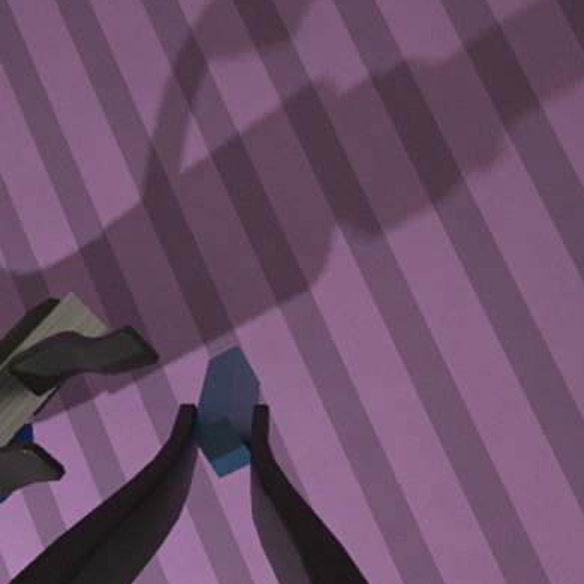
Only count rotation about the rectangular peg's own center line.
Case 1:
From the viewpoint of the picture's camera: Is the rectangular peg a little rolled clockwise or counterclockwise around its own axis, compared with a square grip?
counterclockwise
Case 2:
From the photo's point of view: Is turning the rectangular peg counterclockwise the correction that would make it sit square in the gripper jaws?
no
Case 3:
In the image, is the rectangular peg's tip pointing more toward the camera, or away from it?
away
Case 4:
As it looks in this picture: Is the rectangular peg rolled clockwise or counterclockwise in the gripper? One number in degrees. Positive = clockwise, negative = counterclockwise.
-29
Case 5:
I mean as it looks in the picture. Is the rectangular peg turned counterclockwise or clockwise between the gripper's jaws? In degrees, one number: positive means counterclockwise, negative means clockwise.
29
